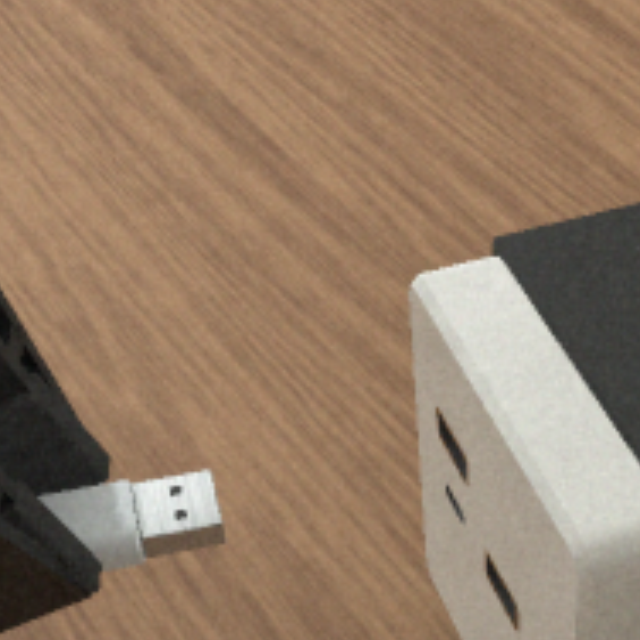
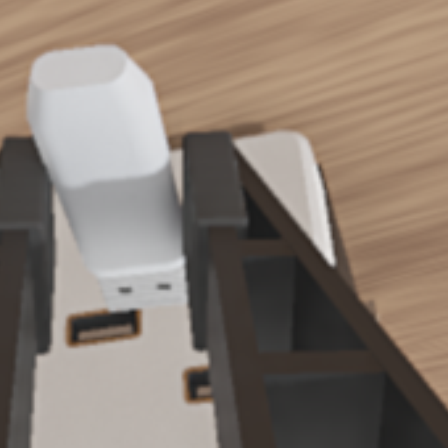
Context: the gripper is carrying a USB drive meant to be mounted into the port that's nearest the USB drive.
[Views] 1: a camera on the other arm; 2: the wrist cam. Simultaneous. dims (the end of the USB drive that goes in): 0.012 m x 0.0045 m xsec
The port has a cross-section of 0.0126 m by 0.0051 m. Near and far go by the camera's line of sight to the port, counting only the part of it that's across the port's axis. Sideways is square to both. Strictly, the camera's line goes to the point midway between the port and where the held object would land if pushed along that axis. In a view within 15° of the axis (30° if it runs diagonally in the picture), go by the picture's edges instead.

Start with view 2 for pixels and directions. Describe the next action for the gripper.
Swing the USB drive's back end 6 degrees left and 3 degrees away from the camera, pivoting on its tip. Move the USB drive 3.8 mm right and 2.4 mm away from the camera. Then guide it straight in.
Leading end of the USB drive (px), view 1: (218, 506)
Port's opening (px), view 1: (452, 446)
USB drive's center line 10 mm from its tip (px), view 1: (151, 518)
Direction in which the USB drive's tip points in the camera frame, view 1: [0.95, -0.20, 0.23]
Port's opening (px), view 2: (224, 381)
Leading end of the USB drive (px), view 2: (150, 293)
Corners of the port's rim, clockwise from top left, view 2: (186, 371), (260, 361), (263, 391), (188, 401)
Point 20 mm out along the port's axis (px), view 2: (196, 326)
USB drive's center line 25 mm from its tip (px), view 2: (120, 199)
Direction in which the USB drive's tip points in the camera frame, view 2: [0.19, 0.64, 0.75]
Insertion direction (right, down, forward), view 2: [0.30, 0.63, 0.72]
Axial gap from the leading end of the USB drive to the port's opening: 38.7 mm
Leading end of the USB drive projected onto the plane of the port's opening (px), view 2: (211, 404)
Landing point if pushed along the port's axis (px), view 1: (457, 439)
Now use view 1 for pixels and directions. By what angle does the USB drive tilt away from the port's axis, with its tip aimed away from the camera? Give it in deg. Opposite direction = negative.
-4
